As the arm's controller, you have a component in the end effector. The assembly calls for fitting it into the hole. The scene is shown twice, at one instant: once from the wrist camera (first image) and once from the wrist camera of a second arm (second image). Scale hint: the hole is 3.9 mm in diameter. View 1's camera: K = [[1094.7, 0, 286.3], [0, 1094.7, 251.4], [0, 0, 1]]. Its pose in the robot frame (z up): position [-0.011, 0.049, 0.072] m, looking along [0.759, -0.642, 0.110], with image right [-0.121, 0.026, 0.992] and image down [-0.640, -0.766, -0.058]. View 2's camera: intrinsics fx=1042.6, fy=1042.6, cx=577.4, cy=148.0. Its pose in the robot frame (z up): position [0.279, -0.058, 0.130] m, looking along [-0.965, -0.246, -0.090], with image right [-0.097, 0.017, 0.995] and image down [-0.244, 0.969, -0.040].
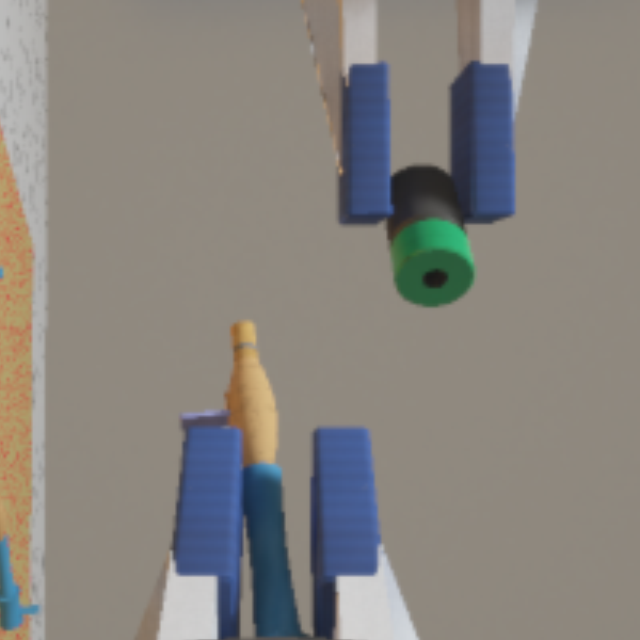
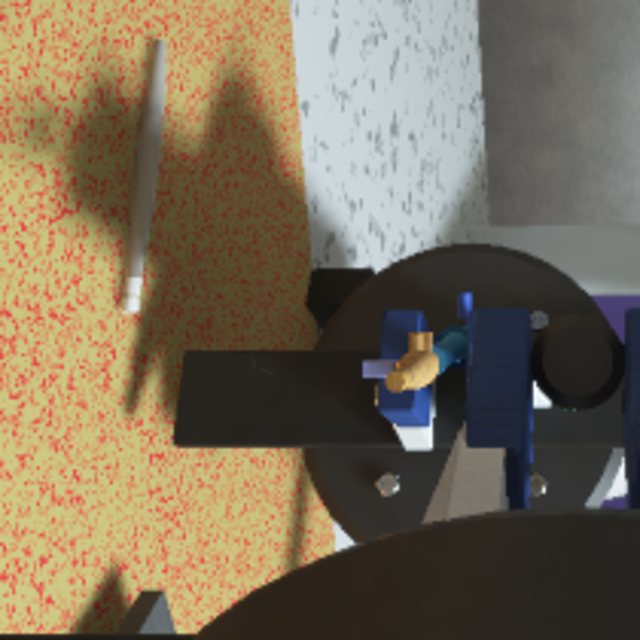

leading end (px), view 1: [242, 327]
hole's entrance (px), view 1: [435, 279]
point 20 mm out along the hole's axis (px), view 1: [452, 370]
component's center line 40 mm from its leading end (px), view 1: [272, 587]
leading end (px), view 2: [395, 381]
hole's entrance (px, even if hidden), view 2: [577, 368]
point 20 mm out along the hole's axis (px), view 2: [577, 373]
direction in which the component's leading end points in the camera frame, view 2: [-0.10, -0.07, -0.99]
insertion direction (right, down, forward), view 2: [0.00, -0.25, -0.97]
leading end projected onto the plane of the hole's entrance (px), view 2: [381, 379]
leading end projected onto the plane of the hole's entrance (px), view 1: [242, 272]
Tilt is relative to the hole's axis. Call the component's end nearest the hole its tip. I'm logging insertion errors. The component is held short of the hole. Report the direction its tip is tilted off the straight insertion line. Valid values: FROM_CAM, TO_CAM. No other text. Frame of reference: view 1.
TO_CAM
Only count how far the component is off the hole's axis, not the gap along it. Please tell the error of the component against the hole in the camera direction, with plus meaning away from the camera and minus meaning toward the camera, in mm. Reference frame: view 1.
-5.0 mm
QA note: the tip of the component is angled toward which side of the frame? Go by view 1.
Left
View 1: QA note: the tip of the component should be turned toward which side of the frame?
Right
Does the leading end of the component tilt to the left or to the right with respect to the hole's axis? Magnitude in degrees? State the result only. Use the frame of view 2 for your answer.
left, 5.6 degrees
